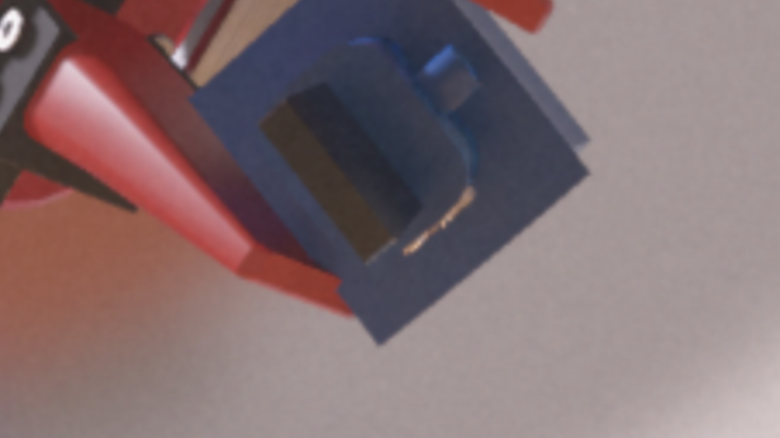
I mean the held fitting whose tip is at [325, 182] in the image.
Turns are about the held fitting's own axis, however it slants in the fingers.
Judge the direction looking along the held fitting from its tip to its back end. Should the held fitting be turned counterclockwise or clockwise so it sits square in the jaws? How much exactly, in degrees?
17° counterclockwise
